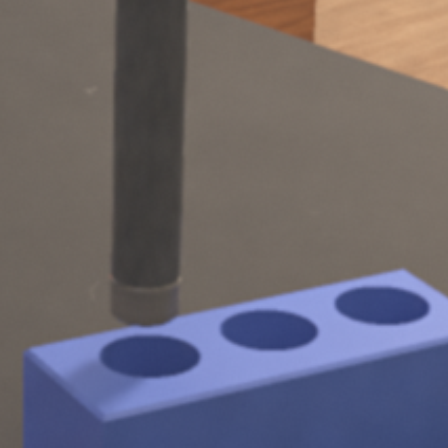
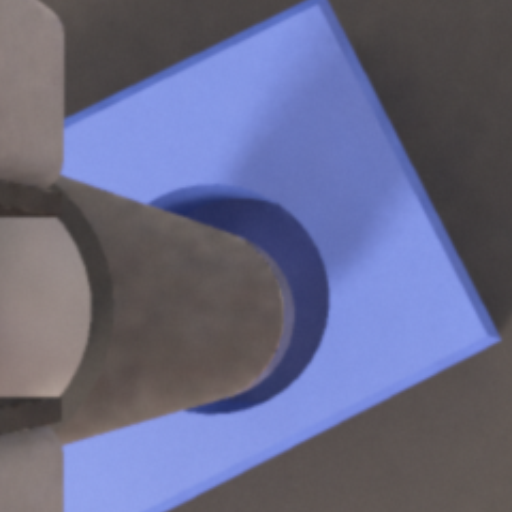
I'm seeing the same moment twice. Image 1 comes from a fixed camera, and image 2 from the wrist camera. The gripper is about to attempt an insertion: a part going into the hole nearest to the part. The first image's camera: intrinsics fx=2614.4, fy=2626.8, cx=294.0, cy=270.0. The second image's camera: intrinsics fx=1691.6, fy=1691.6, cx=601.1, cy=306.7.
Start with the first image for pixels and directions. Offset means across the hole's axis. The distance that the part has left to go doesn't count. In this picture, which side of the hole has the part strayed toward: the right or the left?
It has strayed toward the left.

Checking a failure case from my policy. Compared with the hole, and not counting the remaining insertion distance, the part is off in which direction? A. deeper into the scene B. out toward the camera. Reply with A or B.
A
